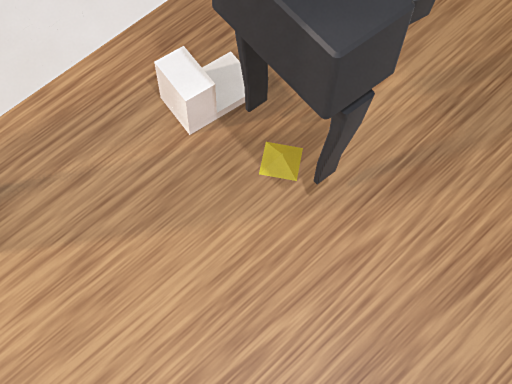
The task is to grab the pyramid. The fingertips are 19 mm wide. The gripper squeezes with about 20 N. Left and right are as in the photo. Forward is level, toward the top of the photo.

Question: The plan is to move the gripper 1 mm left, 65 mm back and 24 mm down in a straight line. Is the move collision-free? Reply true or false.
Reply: true
